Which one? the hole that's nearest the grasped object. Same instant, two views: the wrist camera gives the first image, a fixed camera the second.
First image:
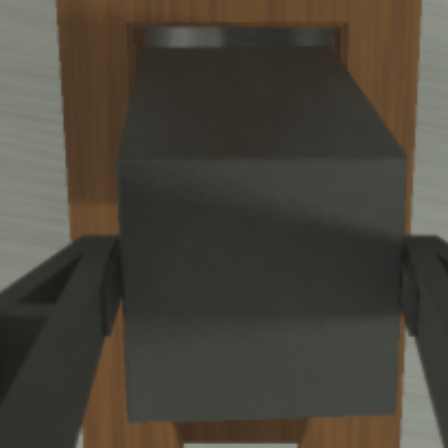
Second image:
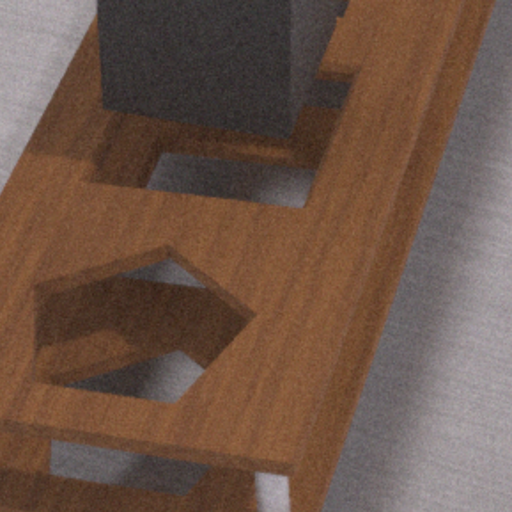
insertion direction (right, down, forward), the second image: [0.10, 0.68, 0.73]
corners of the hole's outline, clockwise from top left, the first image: (132, 28), (342, 28), (337, 227), (140, 227)
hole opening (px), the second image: (223, 122)

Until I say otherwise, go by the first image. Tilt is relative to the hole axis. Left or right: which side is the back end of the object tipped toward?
Right

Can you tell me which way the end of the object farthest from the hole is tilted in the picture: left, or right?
Right
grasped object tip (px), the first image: (237, 138)
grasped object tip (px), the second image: (221, 68)
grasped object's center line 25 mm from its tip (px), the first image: (243, 177)
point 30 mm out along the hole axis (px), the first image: (234, 175)
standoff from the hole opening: 10.3 mm
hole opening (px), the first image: (238, 130)
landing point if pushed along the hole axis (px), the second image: (225, 118)
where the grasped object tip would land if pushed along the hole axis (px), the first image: (238, 124)

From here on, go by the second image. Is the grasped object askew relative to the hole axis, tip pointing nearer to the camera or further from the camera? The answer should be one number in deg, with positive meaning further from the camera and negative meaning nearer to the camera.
1
